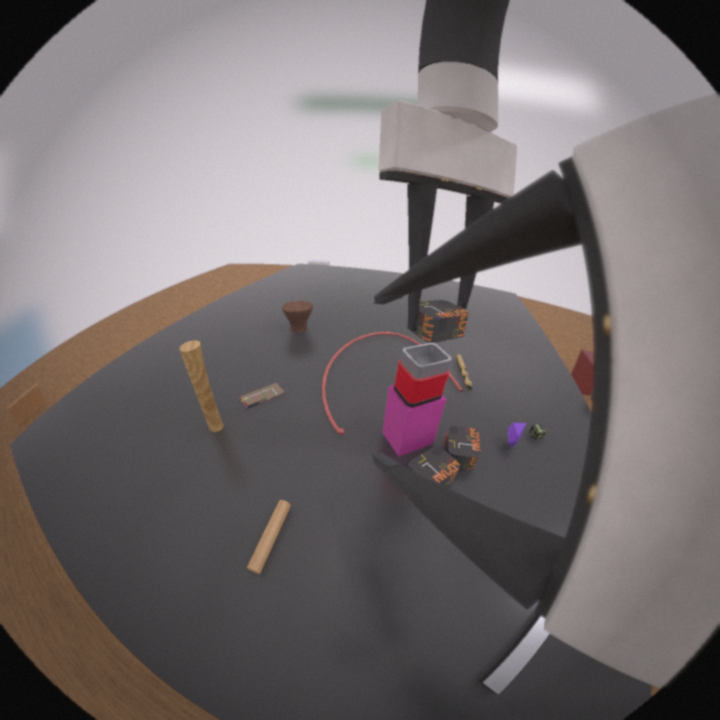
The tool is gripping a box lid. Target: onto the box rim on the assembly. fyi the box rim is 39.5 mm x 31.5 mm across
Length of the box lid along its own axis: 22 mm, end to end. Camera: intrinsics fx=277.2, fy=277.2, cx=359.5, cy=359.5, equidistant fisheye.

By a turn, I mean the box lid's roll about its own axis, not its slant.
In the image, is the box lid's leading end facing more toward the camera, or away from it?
Away
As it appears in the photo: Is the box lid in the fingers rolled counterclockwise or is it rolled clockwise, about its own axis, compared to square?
Counterclockwise
